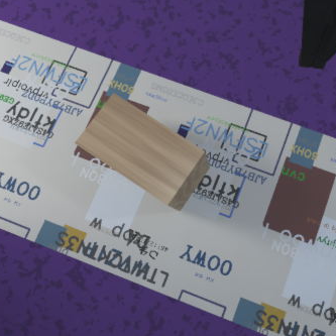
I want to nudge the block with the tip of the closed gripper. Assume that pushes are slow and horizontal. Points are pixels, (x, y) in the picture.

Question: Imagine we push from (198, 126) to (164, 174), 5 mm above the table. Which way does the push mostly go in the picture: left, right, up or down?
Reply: down

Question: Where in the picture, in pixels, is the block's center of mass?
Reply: (149, 156)

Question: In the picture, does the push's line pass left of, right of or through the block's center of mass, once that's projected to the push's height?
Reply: Right of it

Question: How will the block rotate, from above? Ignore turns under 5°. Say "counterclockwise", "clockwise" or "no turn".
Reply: clockwise
